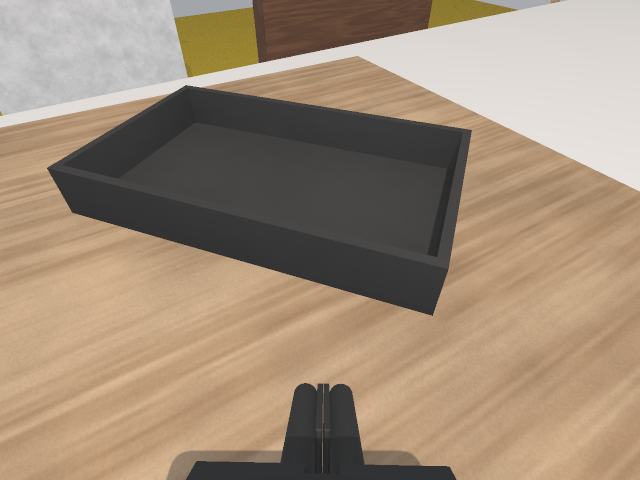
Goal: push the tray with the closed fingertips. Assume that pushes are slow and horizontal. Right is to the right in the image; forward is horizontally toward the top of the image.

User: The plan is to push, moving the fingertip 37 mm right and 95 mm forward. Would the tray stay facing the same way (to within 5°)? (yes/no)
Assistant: no

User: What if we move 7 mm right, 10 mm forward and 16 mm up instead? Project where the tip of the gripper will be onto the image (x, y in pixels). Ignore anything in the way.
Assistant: (350, 345)
